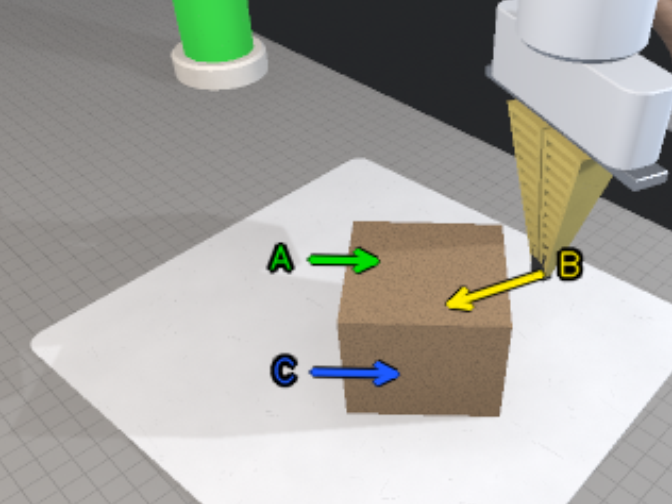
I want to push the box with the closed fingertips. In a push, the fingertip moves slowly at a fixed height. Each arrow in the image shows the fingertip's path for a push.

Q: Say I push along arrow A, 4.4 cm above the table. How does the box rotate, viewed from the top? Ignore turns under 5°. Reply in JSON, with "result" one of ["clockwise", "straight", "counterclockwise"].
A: {"result": "clockwise"}
